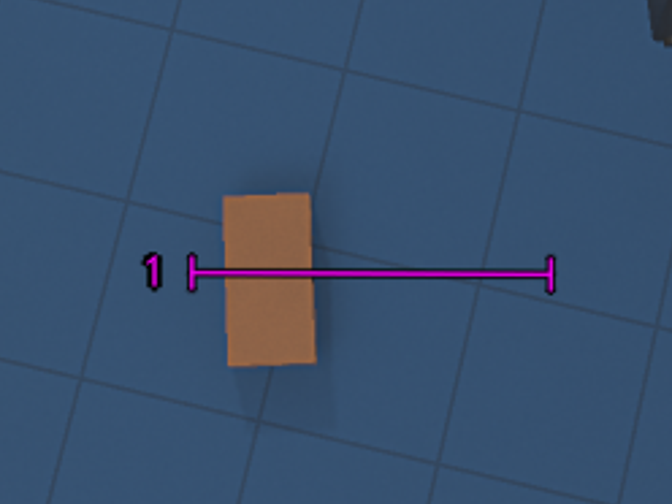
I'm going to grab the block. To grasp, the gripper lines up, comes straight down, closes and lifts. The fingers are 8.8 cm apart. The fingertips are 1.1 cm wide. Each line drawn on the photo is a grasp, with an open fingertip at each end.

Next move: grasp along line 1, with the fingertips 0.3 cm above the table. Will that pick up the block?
Yes.
